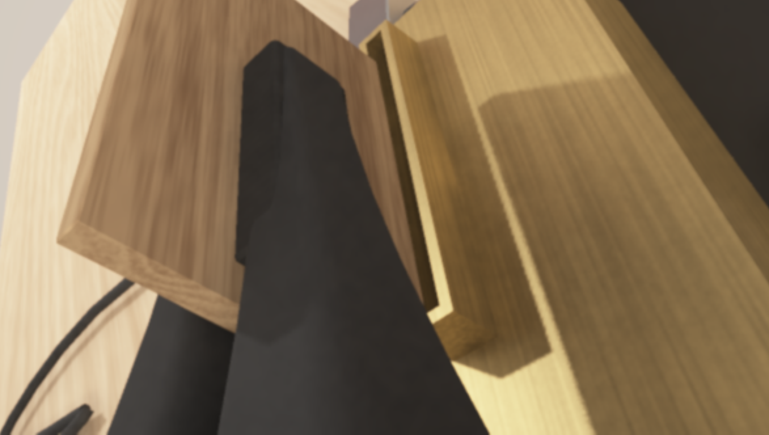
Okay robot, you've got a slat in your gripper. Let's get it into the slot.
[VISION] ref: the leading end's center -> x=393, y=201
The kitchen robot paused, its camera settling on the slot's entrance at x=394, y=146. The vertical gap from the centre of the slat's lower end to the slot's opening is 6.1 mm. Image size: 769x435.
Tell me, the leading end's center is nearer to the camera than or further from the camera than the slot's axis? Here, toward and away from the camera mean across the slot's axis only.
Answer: Nearer

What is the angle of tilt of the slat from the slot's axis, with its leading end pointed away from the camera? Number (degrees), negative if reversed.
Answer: 1

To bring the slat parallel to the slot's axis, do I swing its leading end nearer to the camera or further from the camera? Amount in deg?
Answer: Nearer, 1°

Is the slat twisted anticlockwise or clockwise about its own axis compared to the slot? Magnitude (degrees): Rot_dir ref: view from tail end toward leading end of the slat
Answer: 0°

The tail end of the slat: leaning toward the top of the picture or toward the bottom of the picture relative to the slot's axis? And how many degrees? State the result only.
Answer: Up, 2°

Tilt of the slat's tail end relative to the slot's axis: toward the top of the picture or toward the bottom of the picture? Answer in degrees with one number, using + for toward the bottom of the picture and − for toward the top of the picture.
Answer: -2

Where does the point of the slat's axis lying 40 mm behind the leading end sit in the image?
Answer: x=175, y=54

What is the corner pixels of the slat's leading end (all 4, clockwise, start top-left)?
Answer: x=361, y=75, x=376, y=62, x=446, y=413, x=420, y=426

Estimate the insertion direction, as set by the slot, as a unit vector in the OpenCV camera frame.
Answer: [0.78, 0.48, 0.39]

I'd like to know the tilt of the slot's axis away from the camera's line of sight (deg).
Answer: 57°

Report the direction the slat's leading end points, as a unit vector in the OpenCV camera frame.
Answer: [0.76, 0.51, 0.41]

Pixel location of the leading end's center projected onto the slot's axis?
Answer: x=369, y=129

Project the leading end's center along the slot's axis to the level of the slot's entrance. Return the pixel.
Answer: x=422, y=219
